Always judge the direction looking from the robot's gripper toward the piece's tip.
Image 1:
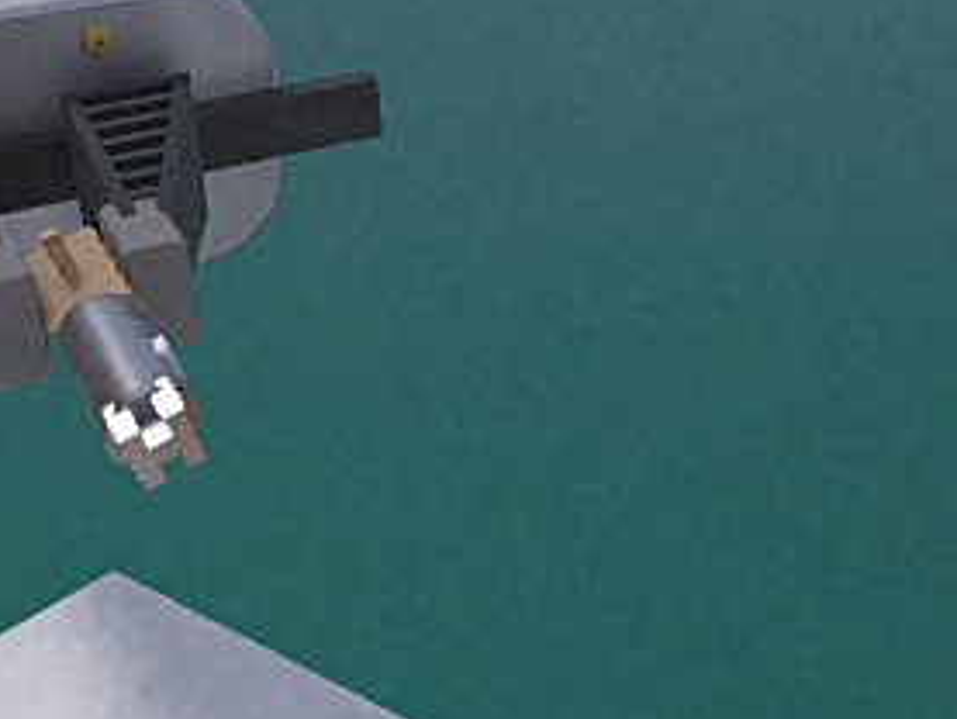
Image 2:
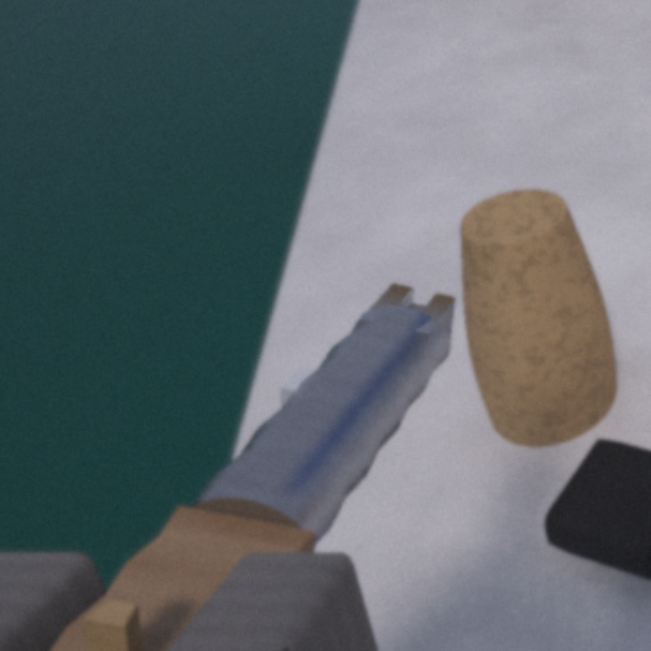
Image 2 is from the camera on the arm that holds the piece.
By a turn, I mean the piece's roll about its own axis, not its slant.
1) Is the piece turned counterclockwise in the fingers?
no
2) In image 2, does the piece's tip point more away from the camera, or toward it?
away
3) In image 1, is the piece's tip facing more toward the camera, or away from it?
toward
